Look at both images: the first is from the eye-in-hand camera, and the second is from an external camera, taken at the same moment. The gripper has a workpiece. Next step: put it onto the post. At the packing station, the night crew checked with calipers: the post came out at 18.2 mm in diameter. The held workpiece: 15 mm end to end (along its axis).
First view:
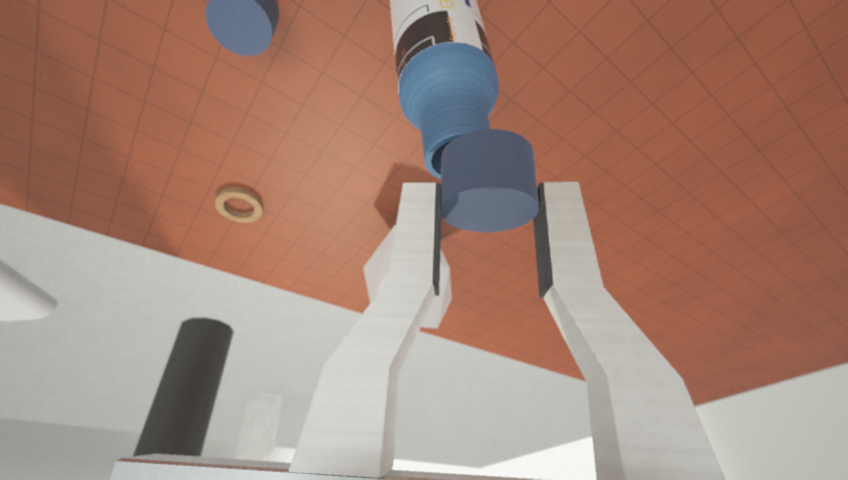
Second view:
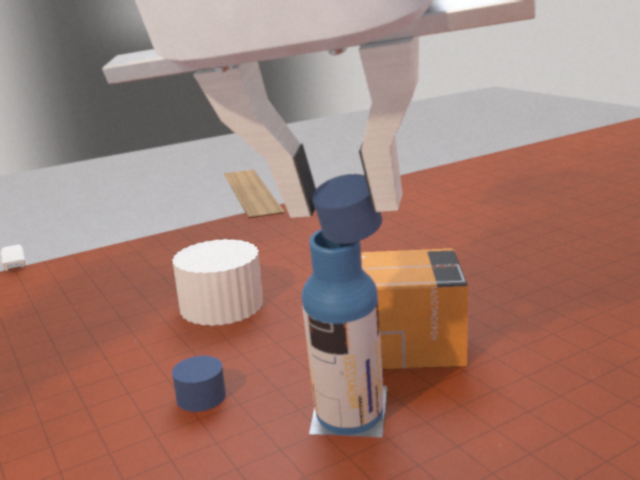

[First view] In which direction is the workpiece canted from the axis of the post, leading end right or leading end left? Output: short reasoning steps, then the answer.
Leading end at (486,157)
10 mm back along its center line: (488,193)
If it were straight, that would be at (494,190)
The difference has a component of 6.9 px left
At about 4.46 px/mm, that's 6.9 / 4.46 = 1.5 mm
Its rear end leans asin(1.5 / 10) = 9° that way, so its leading end points right
=> right

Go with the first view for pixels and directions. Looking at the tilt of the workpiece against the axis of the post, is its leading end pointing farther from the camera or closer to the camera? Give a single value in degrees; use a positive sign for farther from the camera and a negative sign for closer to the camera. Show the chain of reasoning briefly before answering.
If it were straight, the workpiece would be seen about 50° from end-on
It's seen about 55° from end-on
Its rear end leans 55 - 50 = 5° farther from the camera, so its leading end points closer to the camera
=> -5

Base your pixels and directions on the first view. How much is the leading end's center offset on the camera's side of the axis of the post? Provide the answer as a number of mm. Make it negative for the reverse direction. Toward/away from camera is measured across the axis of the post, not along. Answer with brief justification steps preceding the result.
The first view: leading end at (486,157), post at (460,159)
The second view: leading end at (352,225), post at (334,237)
Let g be the gap along the axis, d the offset away from the first view's camera, and s the offset to the right in the first view
s ≈ 6.4 mm
In the first view it looks 0.8 mm out along the axis: 0.76 g + 0.65 d - 0.03 s = 0.8
In the second view it looks 3.8 mm out along the axis: 0.86 g - 0.5 d - 0.07 s = 3.8
Solving: g = 3.5 mm, d = -2.5 mm
=> 2.5

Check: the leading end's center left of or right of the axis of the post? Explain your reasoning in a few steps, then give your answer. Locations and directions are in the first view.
Leading end at (486,157), post at (460,159)
Gap along the axis ≈ 3.4 mm
Pushed straight on, it lands at (484,146)
Its miss has a component of 26.0 px right
Scale that way ≈ 4.09 px/mm
Offset = 26.0 / 4.09 = 6.4 mm
=> right

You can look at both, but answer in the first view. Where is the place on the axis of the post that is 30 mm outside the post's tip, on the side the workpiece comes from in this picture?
(479,265)

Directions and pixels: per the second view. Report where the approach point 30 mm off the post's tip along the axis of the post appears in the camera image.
(327,160)

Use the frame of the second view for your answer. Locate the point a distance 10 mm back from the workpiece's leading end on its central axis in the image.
(346,202)

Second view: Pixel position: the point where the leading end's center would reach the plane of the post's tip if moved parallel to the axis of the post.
(353,234)
